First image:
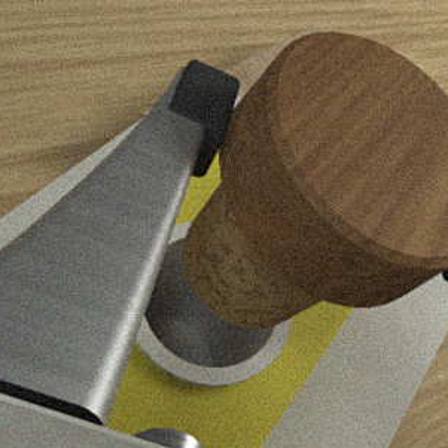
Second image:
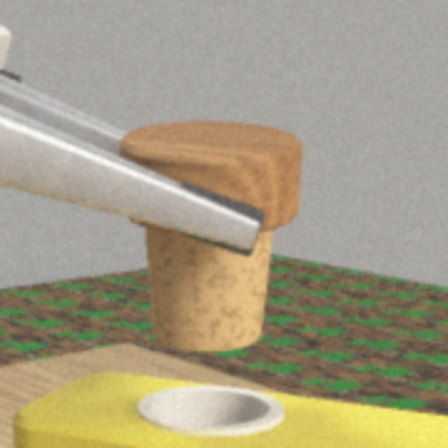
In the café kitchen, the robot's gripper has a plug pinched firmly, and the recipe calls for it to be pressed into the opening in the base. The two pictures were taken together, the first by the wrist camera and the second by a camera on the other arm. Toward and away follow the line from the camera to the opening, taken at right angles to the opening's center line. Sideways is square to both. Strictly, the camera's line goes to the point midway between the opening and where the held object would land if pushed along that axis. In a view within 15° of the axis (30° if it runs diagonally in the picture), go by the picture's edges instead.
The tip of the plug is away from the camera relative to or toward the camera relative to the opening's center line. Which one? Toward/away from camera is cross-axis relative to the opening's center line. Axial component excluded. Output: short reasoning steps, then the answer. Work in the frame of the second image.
The second image: bottom at [206, 330], opening at [210, 406]
The first image: bottom at [247, 261], opening at [212, 297]
Let g be the gap along the axis, d the offset away from the second image's camera, and s the offset to the right in the second image
s ≈ -1.2 mm
In the second image it looks 15.8 mm out along the axis: 0.95 g + 0.3 d = 15.8
In the first image it looks 1.2 mm across the axis (right is positive): -0.96 d - 0.29 s = 1.2
Solving: g = 16.9 mm, d = -0.9 mm
So: Toward

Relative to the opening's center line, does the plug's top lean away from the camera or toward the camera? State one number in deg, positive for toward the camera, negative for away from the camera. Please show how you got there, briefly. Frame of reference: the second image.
If it were straight, the plug would be seen about 77° from end-on
It's seen about 69° from end-on
Its top leans 77 - 69 = 8° toward the camera, so its bottom points away from the camera
So: 8

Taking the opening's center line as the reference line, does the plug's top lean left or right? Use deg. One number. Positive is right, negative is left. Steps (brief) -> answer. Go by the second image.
Bottom at [206, 330]
30 mm back along its center line: [209, 187]
If it were straight, that would be at [209, 183]
The difference has a component of 0.1 px right
At about 5.06 px/mm, that's 0.1 / 5.06 = 0.0 mm
Its top leans asin(0.0 / 30) = 0° that way
So: 0

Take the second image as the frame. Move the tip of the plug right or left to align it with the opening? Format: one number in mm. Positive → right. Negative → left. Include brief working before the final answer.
Bottom at [206, 330], opening at [210, 406]
Gap along the axis ≈ 16.8 mm
Pushed straight in, it lands at [205, 407]
Its miss has a component of 5.5 px left
Scale that way ≈ 4.67 px/mm
Offset = 5.5 / 4.67 = 1.2 mm
So: 1.2
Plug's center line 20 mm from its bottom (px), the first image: [311, 206]
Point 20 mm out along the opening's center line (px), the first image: [251, 244]
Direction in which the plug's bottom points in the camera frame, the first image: [-0.55, 0.54, 0.64]
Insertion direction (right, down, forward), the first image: [-0.44, 0.60, 0.67]
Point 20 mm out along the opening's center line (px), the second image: [212, 315]
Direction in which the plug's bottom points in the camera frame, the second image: [-0.01, 0.88, 0.47]
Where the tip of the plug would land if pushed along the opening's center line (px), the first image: [215, 304]

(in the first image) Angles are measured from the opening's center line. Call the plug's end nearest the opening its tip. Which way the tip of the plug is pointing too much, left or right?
It points too much to the left.
